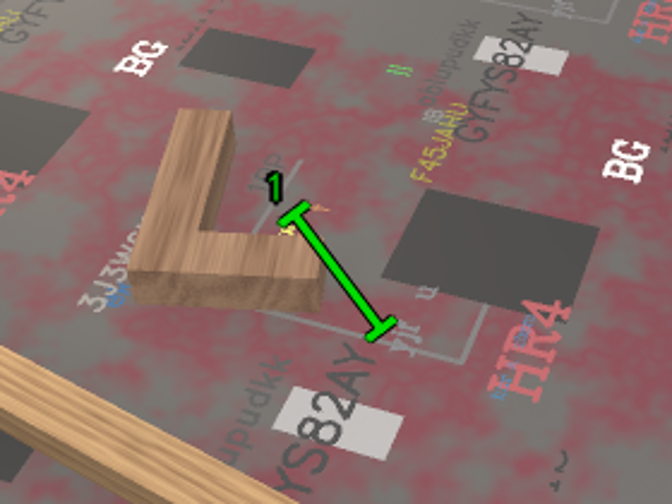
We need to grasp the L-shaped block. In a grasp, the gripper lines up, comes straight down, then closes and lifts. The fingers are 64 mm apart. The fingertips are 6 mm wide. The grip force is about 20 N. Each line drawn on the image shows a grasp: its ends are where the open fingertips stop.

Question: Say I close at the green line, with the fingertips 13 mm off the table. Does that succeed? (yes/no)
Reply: no
